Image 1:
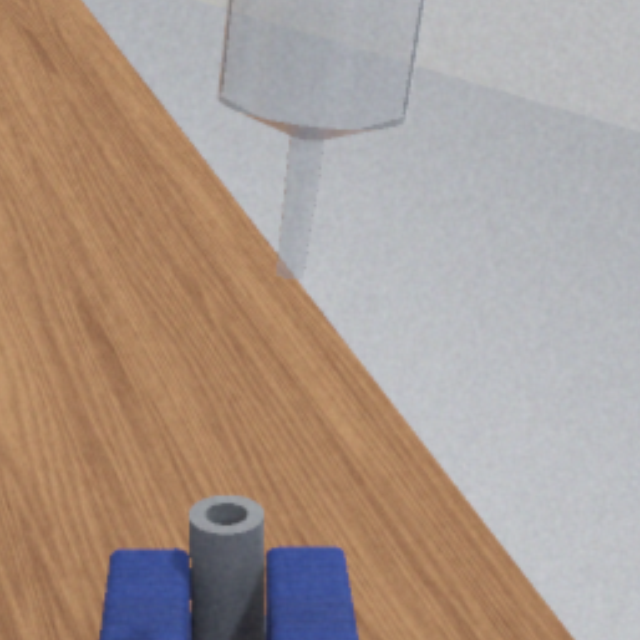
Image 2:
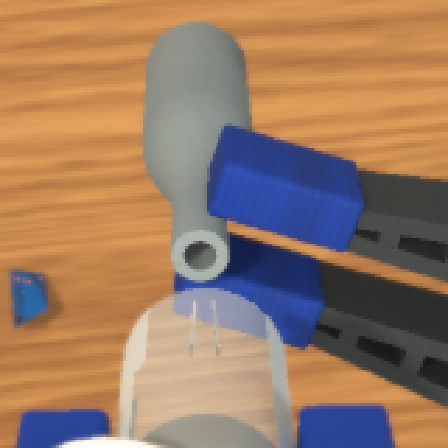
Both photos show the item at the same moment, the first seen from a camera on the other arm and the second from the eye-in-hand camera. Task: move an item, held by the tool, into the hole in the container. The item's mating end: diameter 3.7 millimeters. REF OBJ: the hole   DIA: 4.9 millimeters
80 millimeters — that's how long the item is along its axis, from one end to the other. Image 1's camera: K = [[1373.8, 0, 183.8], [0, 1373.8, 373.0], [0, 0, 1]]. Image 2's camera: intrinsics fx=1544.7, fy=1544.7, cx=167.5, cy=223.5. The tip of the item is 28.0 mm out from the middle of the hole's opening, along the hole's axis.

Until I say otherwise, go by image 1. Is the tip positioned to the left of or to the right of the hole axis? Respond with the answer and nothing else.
right

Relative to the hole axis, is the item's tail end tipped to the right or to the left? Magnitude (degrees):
7° right

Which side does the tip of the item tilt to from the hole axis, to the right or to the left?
left

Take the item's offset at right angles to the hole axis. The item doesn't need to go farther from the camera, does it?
No, it doesn't.

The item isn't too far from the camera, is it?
Yes, it is.

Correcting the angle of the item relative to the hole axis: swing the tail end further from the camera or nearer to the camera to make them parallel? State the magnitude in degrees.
3° nearer

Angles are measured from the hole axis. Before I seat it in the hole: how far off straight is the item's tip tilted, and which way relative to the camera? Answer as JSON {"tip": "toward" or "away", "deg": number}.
{"tip": "toward", "deg": 3}
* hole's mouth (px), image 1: (226, 514)
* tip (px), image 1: (289, 274)
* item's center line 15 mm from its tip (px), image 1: (308, 134)
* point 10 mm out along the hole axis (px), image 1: (225, 435)
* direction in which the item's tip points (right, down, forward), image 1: [-0.10, 0.92, 0.38]
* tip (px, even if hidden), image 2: (204, 306)
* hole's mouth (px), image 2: (199, 255)
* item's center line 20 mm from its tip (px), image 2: (204, 370)
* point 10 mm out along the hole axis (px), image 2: (200, 288)
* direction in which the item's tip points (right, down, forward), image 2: [0.02, -0.33, 0.94]
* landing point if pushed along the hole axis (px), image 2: (202, 211)
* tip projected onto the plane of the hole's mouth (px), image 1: (288, 504)

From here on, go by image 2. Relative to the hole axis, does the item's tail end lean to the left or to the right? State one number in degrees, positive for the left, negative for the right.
0
